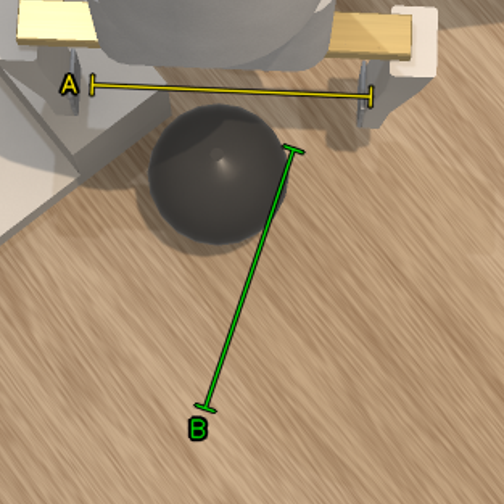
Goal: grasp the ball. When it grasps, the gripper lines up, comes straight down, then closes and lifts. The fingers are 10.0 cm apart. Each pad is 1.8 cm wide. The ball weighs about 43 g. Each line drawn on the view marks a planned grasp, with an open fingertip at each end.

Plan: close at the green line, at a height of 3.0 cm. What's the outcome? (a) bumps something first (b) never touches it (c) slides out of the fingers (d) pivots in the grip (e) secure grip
a
